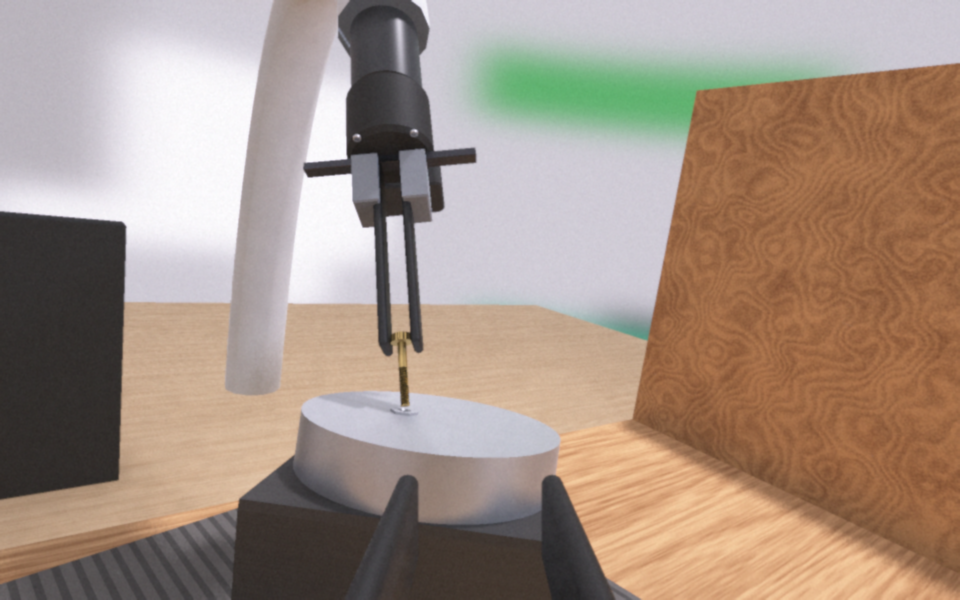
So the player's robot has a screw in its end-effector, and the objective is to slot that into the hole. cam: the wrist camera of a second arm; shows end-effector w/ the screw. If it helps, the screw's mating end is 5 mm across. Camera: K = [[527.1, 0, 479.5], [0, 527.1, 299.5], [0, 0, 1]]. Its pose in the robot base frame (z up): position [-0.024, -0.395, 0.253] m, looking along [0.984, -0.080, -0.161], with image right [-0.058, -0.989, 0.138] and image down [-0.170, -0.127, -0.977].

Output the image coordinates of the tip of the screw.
[405, 406]
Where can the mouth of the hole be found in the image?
[404, 410]
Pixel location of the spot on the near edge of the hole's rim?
[404, 411]
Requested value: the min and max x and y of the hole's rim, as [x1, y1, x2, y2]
[399, 408, 409, 411]
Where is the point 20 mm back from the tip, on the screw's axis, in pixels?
[403, 368]
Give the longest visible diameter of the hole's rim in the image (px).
11 px
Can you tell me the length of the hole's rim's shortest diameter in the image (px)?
2 px
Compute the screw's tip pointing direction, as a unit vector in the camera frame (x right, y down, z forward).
[0.11, 0.91, -0.41]
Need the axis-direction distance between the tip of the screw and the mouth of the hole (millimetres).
2.2 mm
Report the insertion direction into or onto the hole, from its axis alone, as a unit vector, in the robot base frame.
[-0.18, 0.01, -0.98]
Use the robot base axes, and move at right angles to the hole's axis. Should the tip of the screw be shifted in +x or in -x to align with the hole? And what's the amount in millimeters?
Hard to tell from this view: somewhere between 4.0 mm -x and 7.0 mm +x. I'd look again from closer, or from another side.
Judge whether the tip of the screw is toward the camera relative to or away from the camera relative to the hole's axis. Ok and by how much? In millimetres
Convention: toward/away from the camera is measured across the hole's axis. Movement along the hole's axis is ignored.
Hard to tell from this view: somewhere between 8.0 mm toward and 2.0 mm away. I'd look again from closer, or from another side.
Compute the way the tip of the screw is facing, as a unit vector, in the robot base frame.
[-0.56, -0.19, -0.81]
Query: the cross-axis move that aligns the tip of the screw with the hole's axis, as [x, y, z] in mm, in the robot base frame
[0.7, 0.2, -0.1]
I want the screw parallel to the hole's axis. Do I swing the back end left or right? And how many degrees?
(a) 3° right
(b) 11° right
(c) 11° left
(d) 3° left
b
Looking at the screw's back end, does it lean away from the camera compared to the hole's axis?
yes
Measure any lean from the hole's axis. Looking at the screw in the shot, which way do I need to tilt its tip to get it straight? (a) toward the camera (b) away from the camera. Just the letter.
b
